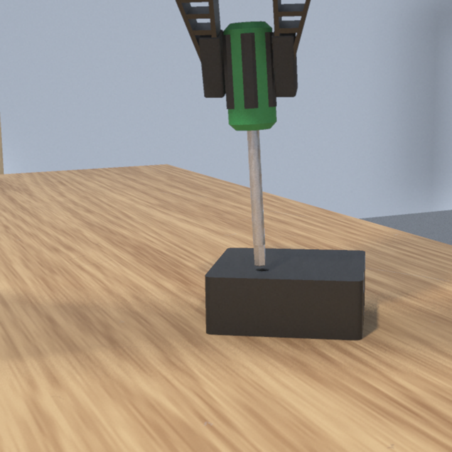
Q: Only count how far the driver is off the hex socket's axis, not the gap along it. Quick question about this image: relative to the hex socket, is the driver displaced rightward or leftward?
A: It's displaced leftward.
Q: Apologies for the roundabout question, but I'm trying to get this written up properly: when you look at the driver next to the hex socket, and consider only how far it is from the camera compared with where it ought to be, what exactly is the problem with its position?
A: It's too close to the camera
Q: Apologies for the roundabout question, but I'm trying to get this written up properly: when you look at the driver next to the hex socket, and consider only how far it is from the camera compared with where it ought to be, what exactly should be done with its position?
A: Move it farther from the camera
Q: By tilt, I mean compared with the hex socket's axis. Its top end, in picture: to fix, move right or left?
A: right
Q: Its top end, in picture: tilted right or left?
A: left
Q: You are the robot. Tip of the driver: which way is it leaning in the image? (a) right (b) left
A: a
